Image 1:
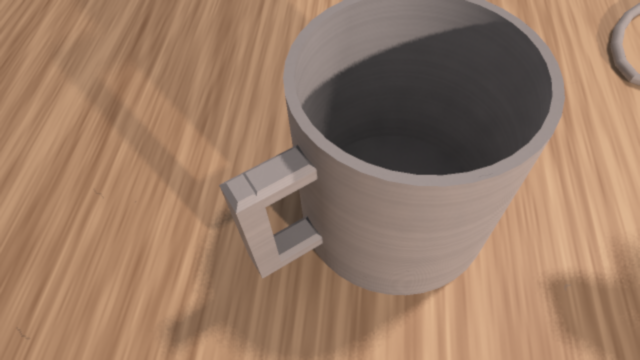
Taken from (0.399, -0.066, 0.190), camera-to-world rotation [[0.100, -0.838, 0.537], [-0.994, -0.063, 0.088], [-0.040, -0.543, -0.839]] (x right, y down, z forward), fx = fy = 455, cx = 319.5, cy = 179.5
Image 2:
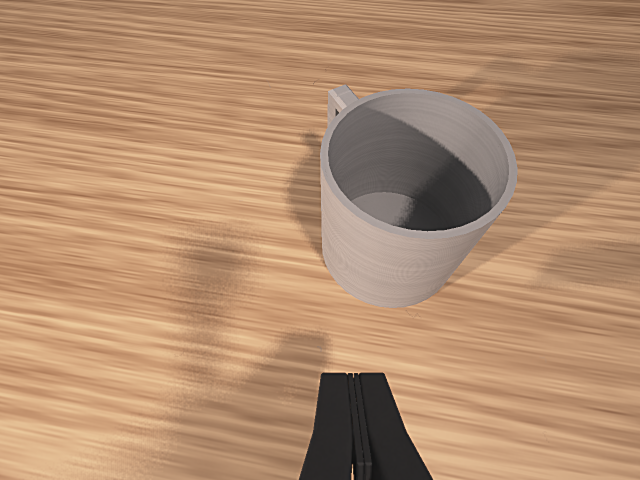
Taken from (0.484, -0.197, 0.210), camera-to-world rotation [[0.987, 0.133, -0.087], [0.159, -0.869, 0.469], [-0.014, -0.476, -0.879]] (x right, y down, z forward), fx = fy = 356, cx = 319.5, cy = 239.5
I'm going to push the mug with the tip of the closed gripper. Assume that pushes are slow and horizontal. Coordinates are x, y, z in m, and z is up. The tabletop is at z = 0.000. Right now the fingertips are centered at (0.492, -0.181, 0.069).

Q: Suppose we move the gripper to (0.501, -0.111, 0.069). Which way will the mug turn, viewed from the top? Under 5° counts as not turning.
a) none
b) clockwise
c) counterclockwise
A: a

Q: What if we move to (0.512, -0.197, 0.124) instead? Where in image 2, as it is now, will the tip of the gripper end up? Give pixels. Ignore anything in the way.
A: (462, 455)

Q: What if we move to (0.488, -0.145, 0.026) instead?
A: (347, 321)

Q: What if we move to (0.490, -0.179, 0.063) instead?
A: (347, 381)

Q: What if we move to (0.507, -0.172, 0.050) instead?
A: (388, 374)

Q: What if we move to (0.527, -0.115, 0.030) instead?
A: (425, 277)

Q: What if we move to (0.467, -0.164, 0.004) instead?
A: (304, 360)
